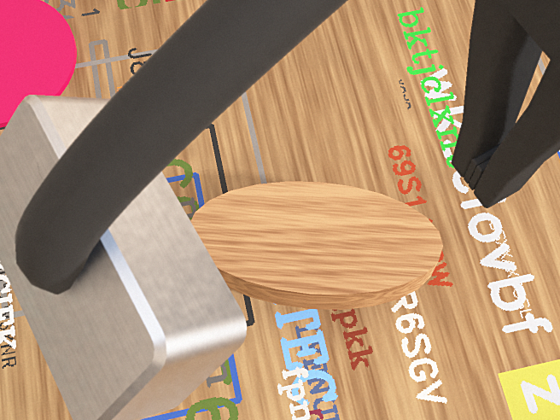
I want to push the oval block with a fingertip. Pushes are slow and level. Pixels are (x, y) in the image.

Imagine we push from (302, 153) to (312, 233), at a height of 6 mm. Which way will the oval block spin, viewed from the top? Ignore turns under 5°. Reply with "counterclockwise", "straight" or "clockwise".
straight
